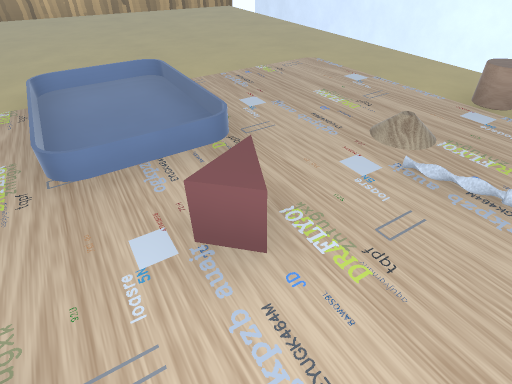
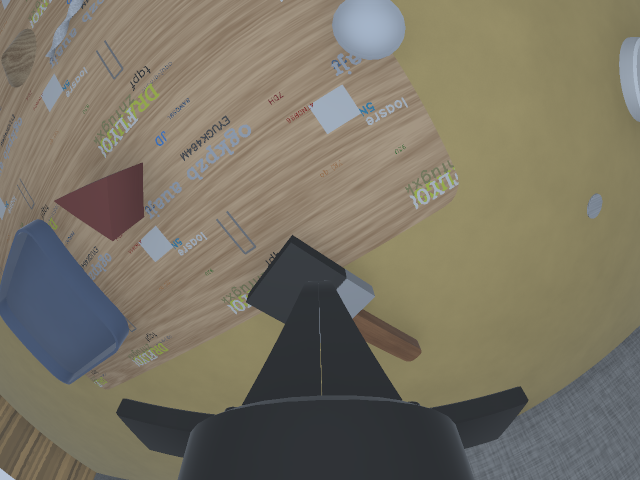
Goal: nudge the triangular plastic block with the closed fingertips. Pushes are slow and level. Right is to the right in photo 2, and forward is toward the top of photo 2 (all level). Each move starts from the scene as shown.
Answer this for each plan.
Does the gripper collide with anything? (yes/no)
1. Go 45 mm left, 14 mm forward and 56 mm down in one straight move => no
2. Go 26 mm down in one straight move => no
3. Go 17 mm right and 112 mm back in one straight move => no
